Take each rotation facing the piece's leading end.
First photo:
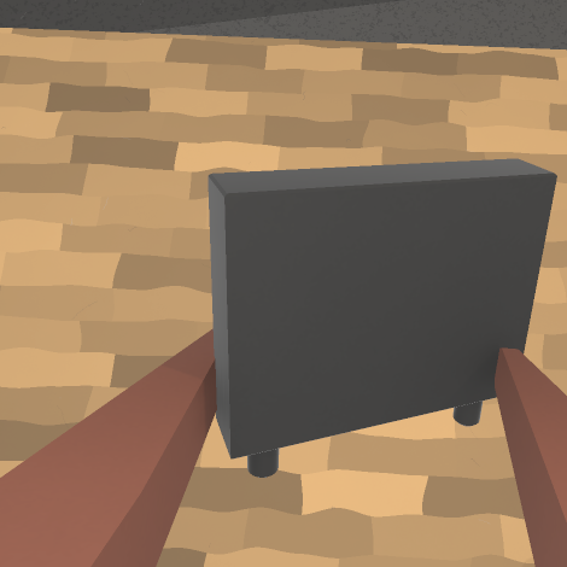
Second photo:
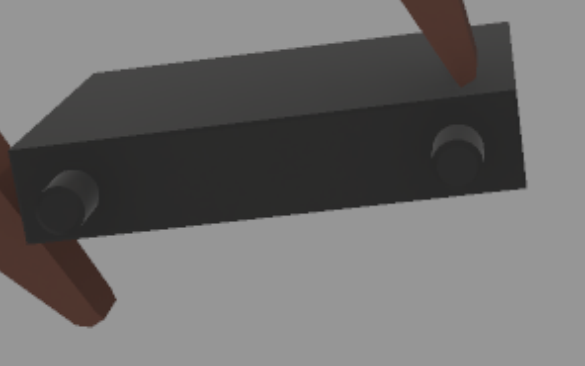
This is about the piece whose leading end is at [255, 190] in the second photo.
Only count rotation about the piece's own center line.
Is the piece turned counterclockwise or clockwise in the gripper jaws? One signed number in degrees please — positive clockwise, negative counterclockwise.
27
